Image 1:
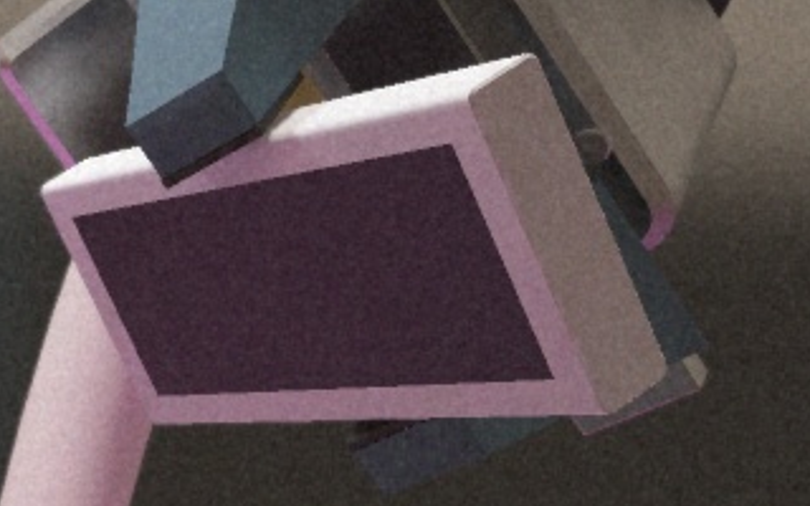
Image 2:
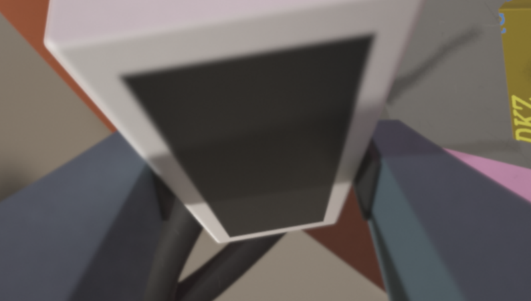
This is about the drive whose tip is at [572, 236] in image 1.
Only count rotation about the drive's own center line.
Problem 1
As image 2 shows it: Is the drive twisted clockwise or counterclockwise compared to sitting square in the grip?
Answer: counterclockwise

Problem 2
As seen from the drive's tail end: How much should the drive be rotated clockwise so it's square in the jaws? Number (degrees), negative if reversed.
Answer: +9
